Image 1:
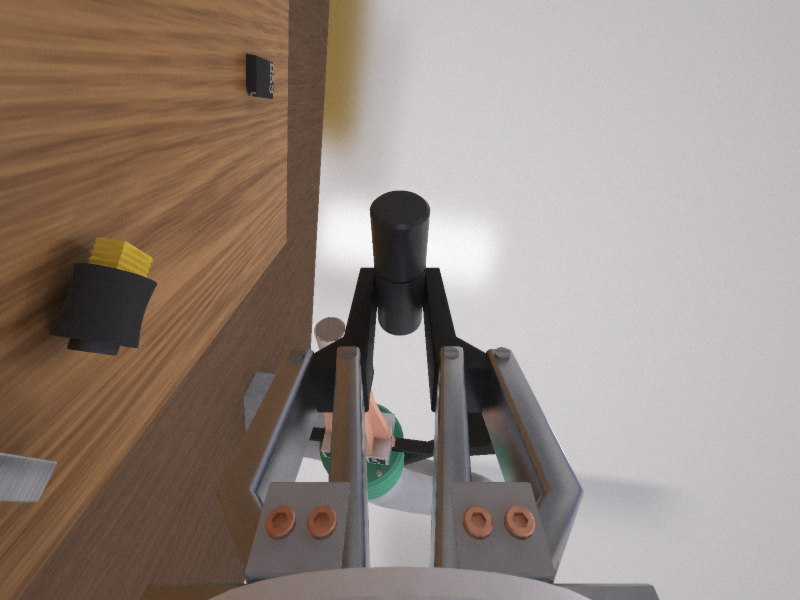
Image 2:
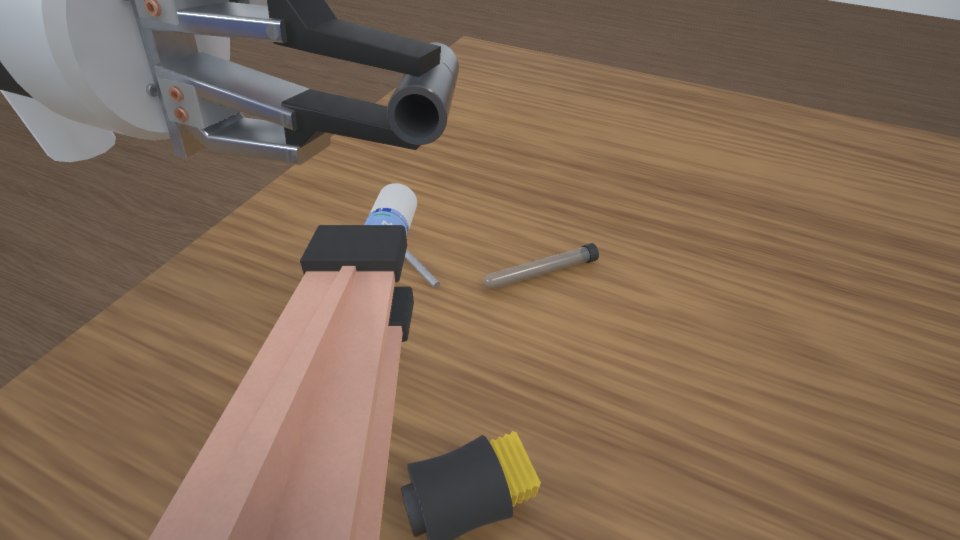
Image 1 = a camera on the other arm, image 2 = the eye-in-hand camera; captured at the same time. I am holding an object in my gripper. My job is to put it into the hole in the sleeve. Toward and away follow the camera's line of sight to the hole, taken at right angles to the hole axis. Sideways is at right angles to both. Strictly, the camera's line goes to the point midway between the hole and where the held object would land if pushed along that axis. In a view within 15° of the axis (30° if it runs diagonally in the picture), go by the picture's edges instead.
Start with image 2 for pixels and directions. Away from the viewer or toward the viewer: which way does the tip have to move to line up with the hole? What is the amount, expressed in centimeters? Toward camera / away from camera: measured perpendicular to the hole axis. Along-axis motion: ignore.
toward, 3.21 cm
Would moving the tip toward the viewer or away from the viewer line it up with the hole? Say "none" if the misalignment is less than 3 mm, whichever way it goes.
toward
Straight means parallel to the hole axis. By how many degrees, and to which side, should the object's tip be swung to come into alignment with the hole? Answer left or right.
2 degrees, left
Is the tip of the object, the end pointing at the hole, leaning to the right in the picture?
Yes
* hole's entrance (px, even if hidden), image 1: (400, 317)
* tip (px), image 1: (329, 328)
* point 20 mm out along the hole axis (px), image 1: (400, 341)
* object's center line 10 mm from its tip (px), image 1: (332, 341)
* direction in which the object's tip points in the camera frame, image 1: [-0.01, -0.65, -0.76]
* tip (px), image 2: (398, 200)
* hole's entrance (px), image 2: (416, 116)
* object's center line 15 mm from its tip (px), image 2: (389, 221)
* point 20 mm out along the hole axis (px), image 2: (407, 140)
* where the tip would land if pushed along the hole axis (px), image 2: (398, 198)
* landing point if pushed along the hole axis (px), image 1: (329, 327)
